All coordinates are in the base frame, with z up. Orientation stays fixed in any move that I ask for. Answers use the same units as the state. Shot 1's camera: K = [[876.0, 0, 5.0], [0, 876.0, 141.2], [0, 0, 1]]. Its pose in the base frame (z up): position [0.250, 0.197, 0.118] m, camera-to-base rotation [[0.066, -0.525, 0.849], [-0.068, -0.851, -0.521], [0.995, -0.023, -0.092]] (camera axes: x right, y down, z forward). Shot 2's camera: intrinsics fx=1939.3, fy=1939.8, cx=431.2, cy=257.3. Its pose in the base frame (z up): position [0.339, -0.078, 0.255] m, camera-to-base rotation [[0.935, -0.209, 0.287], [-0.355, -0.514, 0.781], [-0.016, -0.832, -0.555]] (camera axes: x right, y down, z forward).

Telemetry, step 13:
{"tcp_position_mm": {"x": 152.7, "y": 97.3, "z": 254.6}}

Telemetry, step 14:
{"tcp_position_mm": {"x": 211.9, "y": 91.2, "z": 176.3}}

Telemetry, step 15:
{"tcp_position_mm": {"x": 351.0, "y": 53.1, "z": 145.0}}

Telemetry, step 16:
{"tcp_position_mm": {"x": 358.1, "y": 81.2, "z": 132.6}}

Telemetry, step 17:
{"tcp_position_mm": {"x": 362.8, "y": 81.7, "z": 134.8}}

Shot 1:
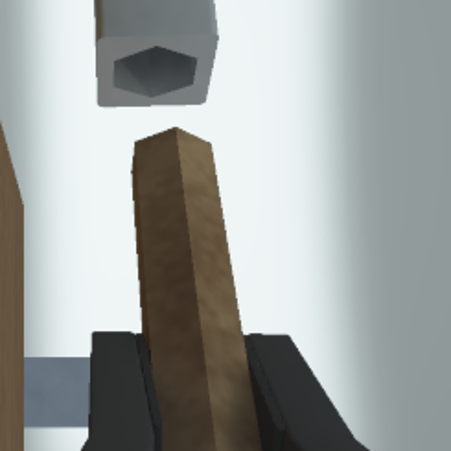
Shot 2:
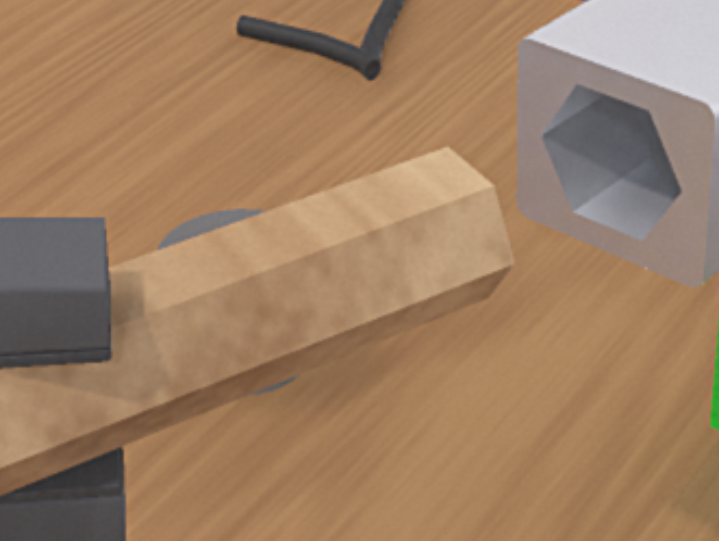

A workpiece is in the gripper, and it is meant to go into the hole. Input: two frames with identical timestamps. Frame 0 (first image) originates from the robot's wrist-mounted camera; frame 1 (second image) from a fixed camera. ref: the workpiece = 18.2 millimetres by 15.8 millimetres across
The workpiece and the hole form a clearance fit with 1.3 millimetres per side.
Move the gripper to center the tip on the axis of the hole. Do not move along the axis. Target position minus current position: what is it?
{"x": 1.5, "y": -2.6, "z": -1.9}
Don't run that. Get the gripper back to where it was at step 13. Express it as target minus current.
{"x": -210.1, "y": 15.6, "z": 119.8}
